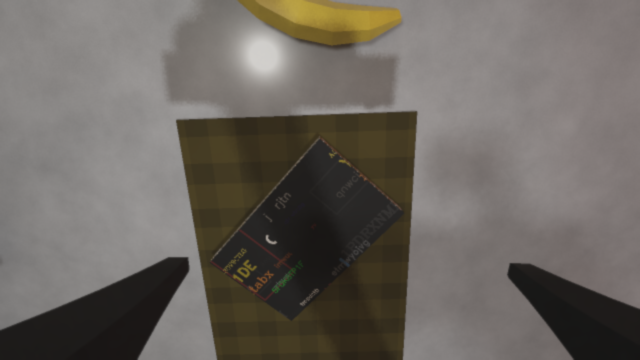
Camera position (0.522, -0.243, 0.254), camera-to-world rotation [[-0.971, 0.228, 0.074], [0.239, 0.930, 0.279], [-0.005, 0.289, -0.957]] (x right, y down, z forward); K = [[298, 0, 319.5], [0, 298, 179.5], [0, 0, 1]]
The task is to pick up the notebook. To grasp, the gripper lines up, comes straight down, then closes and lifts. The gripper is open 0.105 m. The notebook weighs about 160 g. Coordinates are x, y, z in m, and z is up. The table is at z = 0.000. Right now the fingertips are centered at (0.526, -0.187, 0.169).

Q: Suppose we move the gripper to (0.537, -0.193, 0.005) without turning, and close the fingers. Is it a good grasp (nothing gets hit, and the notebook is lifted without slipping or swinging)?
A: No.

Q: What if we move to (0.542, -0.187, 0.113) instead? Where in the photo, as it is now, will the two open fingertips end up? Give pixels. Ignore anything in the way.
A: (207, 208) and (413, 212)

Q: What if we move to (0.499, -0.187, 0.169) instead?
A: (270, 245) and (596, 251)
